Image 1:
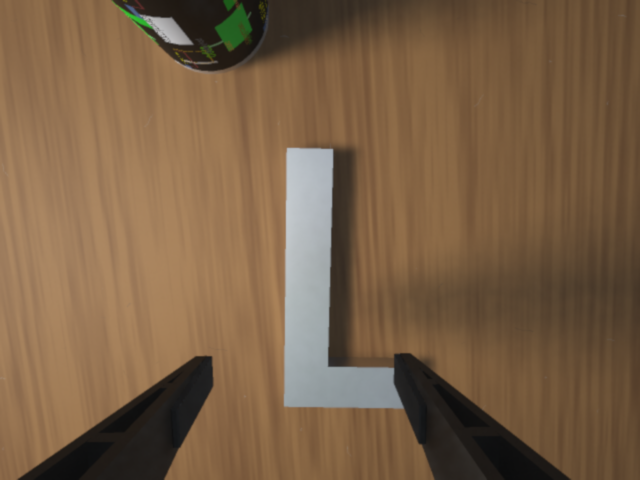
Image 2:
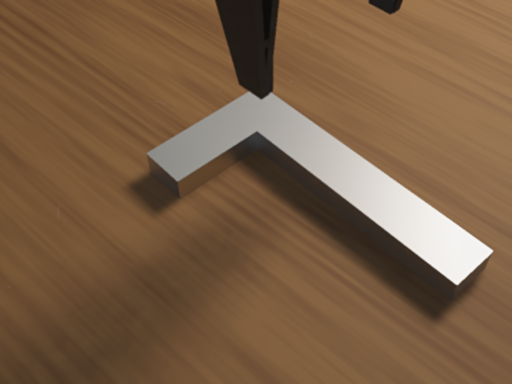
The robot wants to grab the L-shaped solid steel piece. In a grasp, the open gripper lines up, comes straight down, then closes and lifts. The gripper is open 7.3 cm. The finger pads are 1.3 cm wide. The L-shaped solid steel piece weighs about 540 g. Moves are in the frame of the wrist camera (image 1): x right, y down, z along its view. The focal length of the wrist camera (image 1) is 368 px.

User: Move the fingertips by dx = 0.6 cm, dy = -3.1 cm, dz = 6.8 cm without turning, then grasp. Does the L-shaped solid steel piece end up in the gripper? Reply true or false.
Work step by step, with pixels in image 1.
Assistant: Open fingertips: (256, 277) and (380, 276)
Their height above the table: 0.6 cm
Way in: clear.
The fingers overlap it by 0.7 cm from their tips.
Width at the pads: 2.5 cm
Once gripped, the pads press on it head-on.
Weight: about 540 g
Center of mass: (323, 307), 2.1 cm horizontally from the middle of where it's gripped
The pads can hold that.
Answer: true
